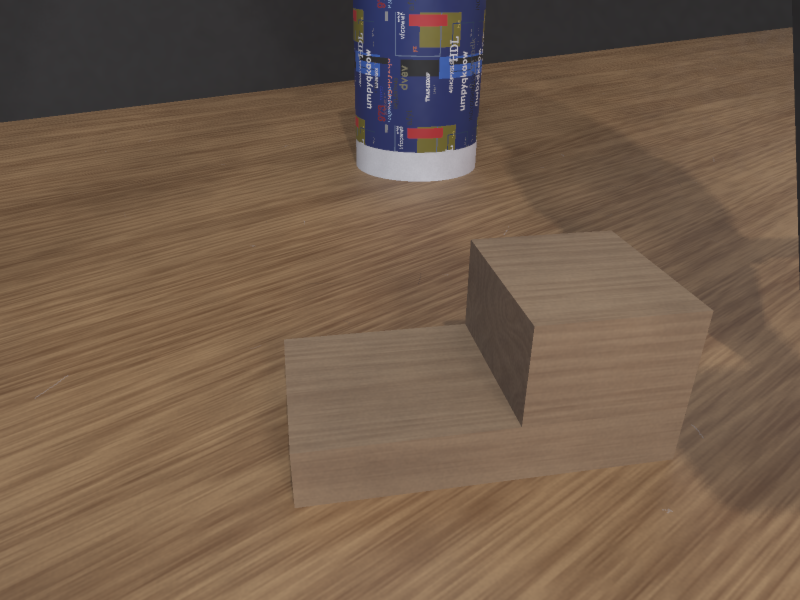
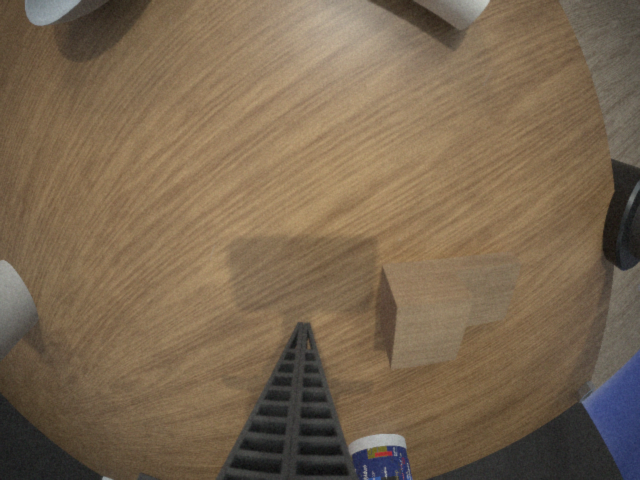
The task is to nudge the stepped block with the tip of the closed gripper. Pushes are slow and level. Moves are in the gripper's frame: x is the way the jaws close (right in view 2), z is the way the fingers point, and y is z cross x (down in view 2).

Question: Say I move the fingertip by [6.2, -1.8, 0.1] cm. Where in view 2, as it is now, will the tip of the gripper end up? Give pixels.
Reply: [429, 296]

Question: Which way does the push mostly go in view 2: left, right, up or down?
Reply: right

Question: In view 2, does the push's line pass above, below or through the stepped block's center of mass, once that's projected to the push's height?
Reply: Above it

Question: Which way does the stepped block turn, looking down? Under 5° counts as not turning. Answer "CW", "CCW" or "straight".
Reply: CW

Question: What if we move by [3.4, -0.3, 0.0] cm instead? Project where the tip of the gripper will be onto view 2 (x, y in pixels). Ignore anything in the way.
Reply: [370, 321]

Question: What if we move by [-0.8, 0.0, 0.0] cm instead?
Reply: [287, 325]
